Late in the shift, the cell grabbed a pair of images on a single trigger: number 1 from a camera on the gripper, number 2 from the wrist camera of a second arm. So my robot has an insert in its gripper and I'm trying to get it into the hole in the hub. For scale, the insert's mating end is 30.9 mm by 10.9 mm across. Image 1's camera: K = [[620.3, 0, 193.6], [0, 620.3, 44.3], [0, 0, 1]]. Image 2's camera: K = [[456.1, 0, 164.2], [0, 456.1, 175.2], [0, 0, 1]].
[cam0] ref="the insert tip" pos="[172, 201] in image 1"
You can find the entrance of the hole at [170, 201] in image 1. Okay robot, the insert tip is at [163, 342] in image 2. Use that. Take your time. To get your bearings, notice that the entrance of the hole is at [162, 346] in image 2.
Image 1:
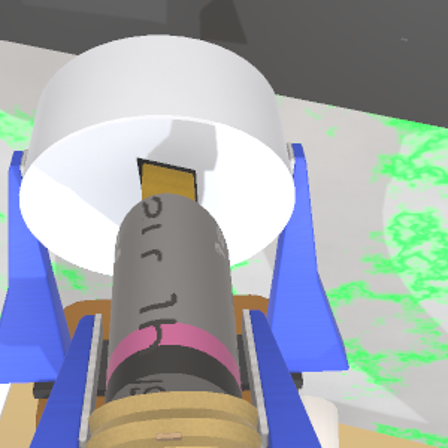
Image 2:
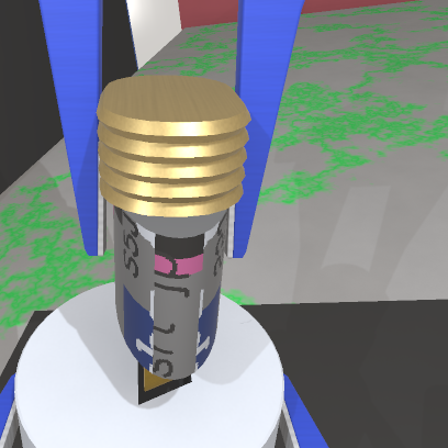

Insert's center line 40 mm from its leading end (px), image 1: [175, 383]
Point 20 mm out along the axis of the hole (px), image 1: [171, 281]
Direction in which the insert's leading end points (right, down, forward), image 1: [-0.04, -0.65, 0.76]
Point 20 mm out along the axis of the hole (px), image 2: [164, 284]
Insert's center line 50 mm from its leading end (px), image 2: [169, 166]
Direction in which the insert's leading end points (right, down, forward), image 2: [-0.02, 0.91, 0.42]
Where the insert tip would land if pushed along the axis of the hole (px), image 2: [163, 344]
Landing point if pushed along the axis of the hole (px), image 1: [172, 199]

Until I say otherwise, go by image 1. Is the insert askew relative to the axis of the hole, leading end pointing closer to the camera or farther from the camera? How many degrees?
0°

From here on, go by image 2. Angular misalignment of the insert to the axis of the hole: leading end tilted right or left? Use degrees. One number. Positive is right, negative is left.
0
